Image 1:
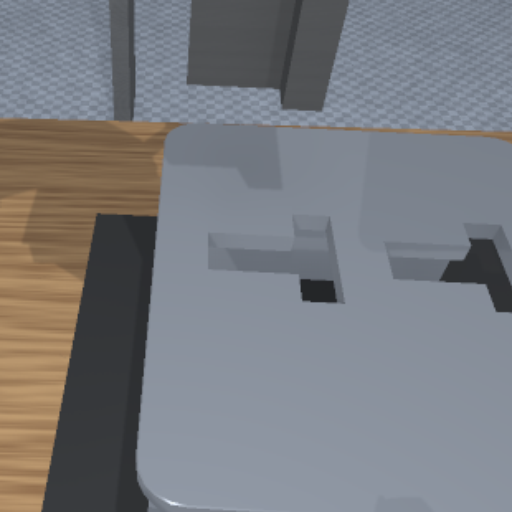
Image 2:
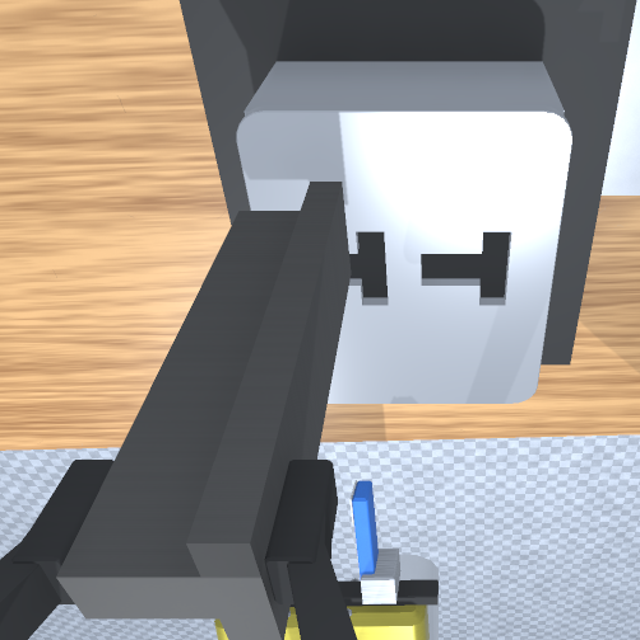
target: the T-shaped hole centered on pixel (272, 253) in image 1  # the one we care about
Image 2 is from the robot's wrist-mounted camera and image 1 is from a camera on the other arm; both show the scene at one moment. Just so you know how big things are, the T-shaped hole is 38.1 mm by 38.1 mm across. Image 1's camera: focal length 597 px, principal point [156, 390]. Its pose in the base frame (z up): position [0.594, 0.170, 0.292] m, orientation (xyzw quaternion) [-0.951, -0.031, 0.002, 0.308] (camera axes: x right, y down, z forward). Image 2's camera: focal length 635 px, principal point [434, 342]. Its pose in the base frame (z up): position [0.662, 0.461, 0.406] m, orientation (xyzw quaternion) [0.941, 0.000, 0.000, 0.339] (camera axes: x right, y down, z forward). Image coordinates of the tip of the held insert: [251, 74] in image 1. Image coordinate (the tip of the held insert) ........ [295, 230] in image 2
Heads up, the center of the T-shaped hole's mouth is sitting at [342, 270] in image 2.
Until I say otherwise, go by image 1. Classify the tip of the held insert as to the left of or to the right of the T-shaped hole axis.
left
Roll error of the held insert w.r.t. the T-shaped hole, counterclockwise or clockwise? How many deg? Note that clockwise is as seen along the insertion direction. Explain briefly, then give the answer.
Across its tip, its midline runs from [187, 71] to [315, 77]
Matched to the T-shaped hole, that would run from [187, 71] to [315, 77]
So it's rolled about 0°
Answer: 0 degrees
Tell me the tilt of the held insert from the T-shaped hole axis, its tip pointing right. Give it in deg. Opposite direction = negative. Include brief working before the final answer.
Tip at [251, 74]
10 mm back along its center line: [256, 37]
If it were straight, that would be at [256, 37]
The difference has a component of 0.0 px right
At about 3.63 px/mm, that's 0.0 / 3.63 = 0.0 mm
Its tail end leans asin(0.0 / 10) = 0° that way
Answer: 0
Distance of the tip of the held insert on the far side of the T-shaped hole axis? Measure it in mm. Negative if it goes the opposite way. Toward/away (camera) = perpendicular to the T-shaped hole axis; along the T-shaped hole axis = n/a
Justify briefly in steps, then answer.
Image 1: tip at [251, 74], T-shaped hole at [272, 253]
Image 2: tip at [295, 230], T-shaped hole at [342, 270]
Let g be the gap along the axis, d the offset away from image 1's camera, and s the offset to the right in image 1
s ≈ -15.3 mm
In image 1 it looks 48.4 mm out along the axis: 0.77 g + 0.64 d + 0.03 s = 48.4
In image 2 it looks -10.4 mm out along the axis: 0.56 g - 0.82 d - 0.09 s = -10.4
Solving: g = 32.9 mm, d = 36.8 mm
Answer: +36.8
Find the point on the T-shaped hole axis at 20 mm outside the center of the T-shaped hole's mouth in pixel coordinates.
[285, 196]
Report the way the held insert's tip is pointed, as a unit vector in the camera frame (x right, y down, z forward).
[-0.02, 0.59, 0.81]
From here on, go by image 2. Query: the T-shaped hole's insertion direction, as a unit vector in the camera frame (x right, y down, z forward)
[0.00, -0.64, 0.77]
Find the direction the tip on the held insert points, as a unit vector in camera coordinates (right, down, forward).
[0.00, -0.64, 0.77]
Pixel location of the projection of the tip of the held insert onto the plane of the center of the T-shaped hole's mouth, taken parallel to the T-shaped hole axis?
[309, 188]
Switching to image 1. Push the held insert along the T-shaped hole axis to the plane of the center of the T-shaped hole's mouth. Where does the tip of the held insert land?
[236, 174]
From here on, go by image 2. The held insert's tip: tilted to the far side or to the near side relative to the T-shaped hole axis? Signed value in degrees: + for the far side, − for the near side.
0
